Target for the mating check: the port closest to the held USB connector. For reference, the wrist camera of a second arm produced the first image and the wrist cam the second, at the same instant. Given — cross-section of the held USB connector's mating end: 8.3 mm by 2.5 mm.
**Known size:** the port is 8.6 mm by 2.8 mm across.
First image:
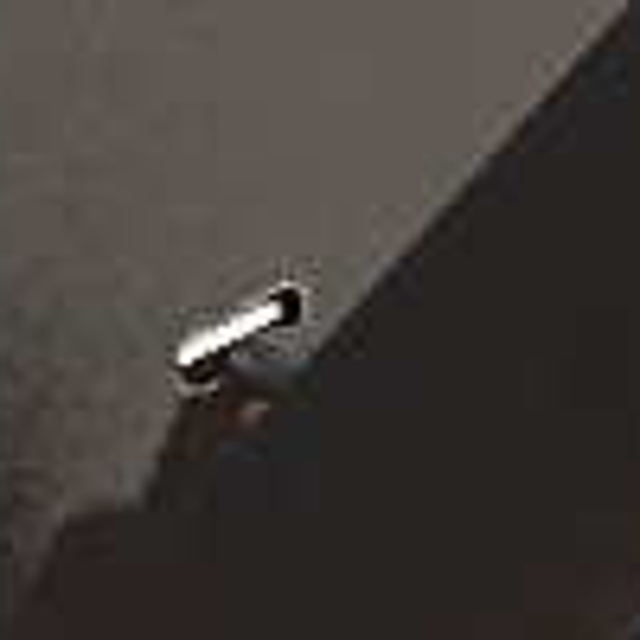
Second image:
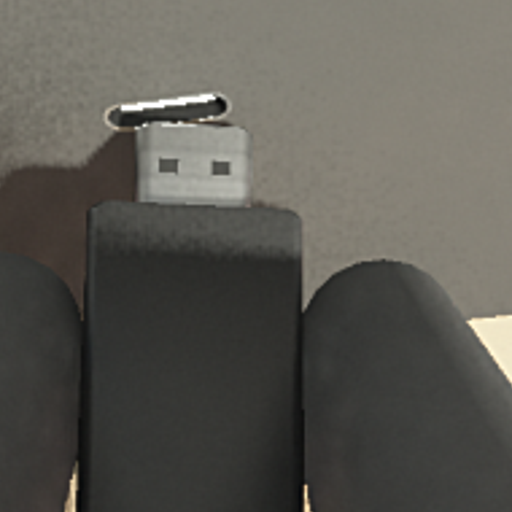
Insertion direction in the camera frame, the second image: [-0.06, -0.92, 0.40]
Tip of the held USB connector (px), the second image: (194, 130)
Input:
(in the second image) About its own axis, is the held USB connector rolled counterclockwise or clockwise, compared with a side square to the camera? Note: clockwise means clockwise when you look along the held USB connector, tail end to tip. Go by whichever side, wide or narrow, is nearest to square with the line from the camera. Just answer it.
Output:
Clockwise
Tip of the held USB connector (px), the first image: (290, 346)
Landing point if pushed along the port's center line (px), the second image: (193, 114)
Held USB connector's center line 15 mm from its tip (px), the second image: (191, 333)
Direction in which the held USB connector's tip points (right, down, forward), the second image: [0.01, -0.97, 0.25]
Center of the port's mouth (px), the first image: (242, 337)
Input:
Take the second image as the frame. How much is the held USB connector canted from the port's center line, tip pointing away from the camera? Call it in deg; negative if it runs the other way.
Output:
-9
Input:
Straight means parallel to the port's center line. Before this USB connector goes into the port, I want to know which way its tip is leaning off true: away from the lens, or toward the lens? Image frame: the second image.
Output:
Toward the lens
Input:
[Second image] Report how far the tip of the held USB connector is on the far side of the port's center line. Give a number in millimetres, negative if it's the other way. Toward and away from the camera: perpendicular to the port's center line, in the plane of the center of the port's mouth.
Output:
0.5
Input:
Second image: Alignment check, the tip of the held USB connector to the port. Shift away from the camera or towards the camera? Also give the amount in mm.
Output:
0.5 mm towards
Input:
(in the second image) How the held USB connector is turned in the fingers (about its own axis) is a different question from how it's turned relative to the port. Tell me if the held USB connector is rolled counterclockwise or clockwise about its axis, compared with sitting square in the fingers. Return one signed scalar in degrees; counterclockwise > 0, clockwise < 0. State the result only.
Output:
-4
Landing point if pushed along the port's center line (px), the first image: (268, 339)
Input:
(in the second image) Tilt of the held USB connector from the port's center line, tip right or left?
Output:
Right
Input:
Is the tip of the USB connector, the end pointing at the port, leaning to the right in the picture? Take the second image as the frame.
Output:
Yes
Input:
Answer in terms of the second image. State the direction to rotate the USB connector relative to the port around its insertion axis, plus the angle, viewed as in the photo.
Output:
counterclockwise, 13°
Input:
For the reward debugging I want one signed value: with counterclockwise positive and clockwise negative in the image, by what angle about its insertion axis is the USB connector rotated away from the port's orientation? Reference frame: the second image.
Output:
-13°
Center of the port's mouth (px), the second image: (167, 111)
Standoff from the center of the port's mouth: 1.4 mm
